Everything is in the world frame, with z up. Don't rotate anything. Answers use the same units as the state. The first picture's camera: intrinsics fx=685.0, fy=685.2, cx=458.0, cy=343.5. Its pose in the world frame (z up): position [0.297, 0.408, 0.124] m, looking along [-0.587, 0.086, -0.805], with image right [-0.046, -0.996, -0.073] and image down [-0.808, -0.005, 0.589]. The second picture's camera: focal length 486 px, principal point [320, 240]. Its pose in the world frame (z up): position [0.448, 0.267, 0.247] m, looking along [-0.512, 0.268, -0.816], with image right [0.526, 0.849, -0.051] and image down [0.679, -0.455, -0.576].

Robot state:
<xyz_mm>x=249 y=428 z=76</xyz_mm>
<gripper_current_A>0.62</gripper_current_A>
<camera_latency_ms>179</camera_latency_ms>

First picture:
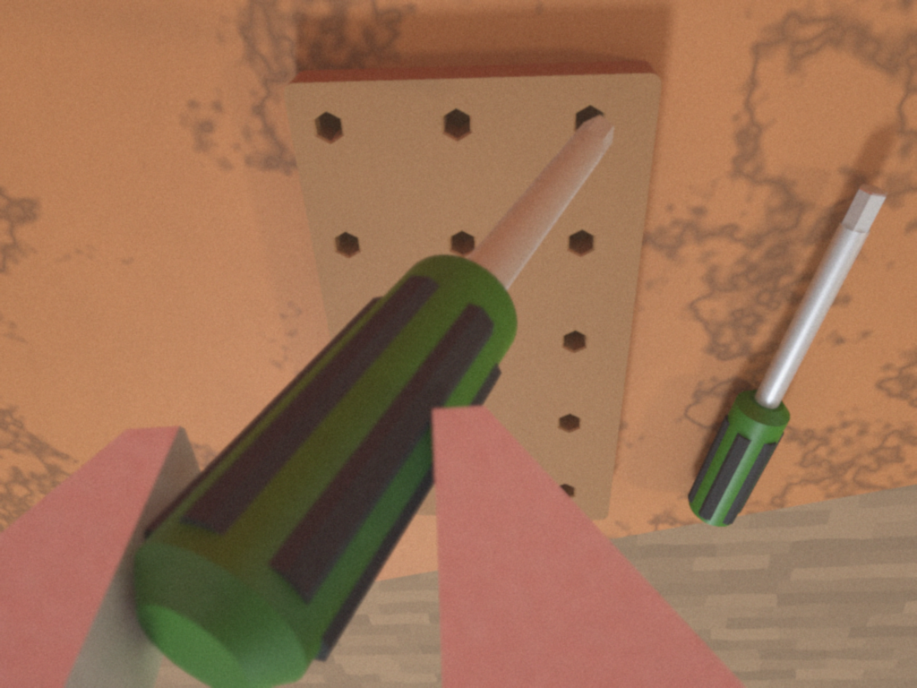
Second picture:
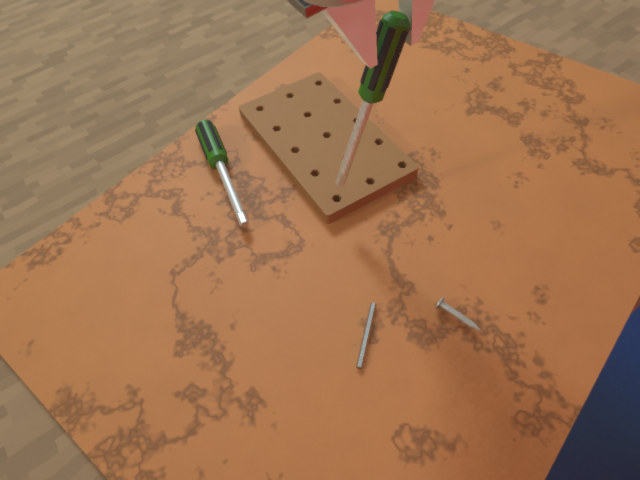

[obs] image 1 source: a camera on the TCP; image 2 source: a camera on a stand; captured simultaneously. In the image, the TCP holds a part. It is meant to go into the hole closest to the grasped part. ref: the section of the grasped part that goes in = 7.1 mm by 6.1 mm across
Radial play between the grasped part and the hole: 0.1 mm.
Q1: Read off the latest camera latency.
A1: 179 ms
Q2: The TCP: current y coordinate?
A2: 428 mm
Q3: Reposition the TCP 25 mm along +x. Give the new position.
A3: x=274 y=428 z=76
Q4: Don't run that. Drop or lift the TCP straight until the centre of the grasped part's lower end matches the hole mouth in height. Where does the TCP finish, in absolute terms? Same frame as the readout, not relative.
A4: x=249 y=428 z=55
